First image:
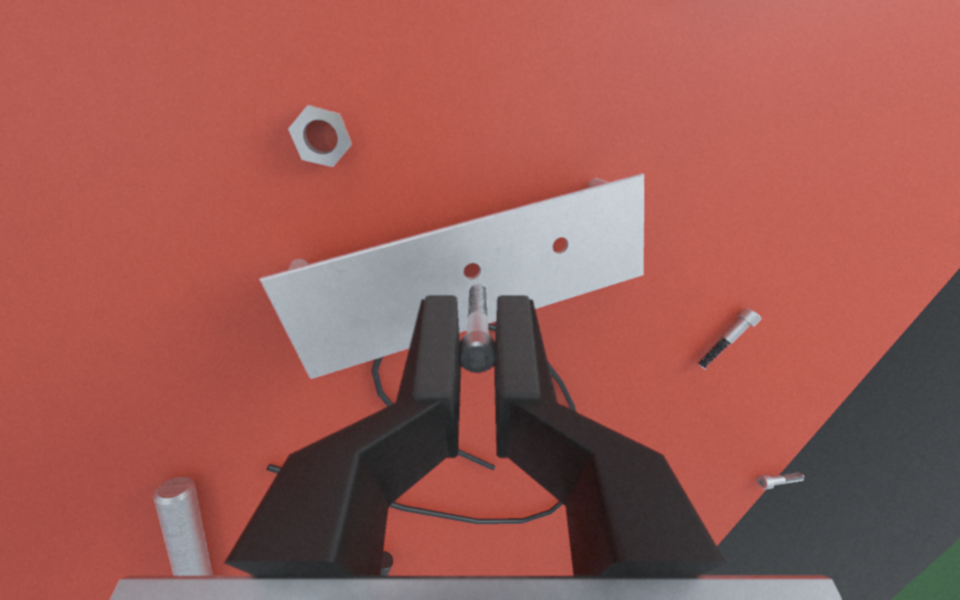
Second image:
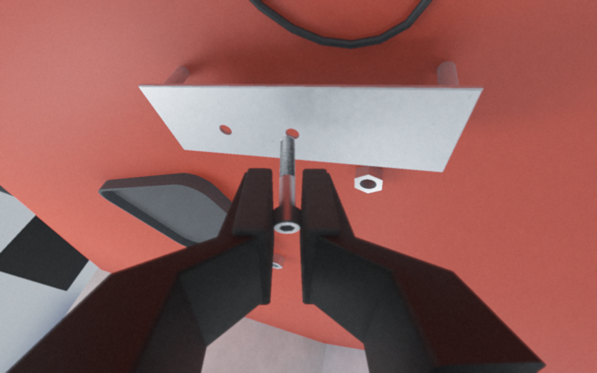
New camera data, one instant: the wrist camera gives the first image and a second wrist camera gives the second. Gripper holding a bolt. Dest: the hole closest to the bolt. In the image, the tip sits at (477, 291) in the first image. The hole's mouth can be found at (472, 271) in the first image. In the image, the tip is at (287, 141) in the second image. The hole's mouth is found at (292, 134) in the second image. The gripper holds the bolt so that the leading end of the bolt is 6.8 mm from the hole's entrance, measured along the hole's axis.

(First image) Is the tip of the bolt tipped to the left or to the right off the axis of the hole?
Right
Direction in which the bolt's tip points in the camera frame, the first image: [0.00, -0.45, 0.89]
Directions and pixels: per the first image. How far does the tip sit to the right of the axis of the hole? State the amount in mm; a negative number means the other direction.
-0.1
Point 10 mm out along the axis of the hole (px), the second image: (284, 154)
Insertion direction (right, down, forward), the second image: [0.24, -0.80, 0.55]
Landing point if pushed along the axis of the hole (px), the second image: (292, 127)
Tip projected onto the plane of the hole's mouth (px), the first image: (471, 281)
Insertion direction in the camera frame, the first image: [-0.26, -0.43, 0.87]
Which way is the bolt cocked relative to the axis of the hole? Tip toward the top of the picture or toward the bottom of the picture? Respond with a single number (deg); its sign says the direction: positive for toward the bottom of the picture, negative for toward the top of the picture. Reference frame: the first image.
-0.7
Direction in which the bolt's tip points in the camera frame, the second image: [-0.02, -0.83, 0.56]
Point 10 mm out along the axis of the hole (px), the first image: (481, 285)
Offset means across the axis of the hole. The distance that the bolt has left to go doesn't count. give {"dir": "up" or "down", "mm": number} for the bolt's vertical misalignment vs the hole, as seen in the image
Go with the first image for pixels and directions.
{"dir": "down", "mm": 3.2}
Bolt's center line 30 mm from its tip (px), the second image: (287, 222)
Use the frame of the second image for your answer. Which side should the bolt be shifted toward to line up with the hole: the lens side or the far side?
the far side
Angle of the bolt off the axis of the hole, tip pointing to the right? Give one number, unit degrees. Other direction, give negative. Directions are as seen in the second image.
-14.4
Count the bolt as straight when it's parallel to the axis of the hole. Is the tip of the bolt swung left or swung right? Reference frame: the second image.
It's swung left.
